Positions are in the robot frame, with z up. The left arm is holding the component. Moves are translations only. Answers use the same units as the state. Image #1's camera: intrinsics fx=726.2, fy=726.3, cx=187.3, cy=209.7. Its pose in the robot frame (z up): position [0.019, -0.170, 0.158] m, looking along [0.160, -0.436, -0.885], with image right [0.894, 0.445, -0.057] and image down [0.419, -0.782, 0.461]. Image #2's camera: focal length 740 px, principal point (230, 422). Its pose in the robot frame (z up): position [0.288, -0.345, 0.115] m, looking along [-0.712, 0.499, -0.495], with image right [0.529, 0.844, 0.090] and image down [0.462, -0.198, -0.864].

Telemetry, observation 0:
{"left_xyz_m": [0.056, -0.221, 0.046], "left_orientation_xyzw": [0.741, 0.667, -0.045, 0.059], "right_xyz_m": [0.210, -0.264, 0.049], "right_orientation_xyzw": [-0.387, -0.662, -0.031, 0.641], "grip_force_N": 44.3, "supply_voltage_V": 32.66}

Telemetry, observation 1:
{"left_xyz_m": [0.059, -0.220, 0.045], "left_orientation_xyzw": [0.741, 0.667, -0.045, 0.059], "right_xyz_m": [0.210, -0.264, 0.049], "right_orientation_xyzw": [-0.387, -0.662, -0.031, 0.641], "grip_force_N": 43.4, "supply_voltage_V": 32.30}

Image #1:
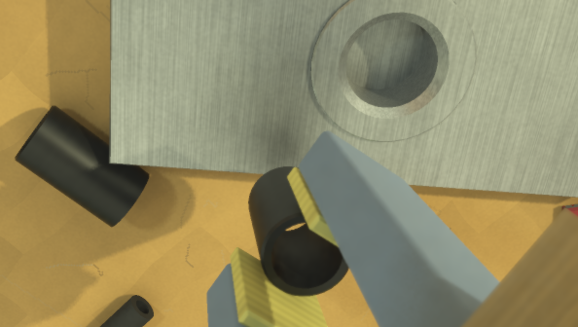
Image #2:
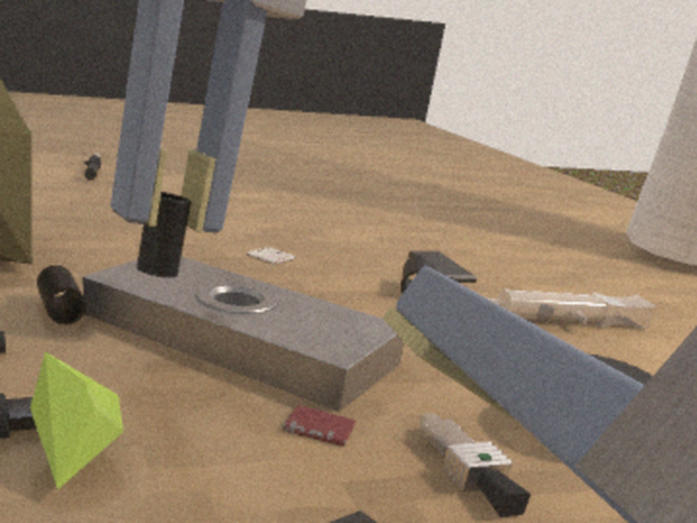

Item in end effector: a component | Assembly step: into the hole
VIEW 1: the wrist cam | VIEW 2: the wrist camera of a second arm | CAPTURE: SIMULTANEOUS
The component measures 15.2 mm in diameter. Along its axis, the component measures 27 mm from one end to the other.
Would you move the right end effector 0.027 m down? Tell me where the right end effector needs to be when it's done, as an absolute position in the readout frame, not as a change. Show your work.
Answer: Now at [0.210, -0.264, 0.049]
Move by [0.000, 0.000, -0.027]
x: 0.210 + 0.000 = 0.210
y: -0.264 + 0.000 = -0.264
z: 0.049 - 0.027 = 0.022
Answer: [0.210, -0.264, 0.022]
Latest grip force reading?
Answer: 43.4 N
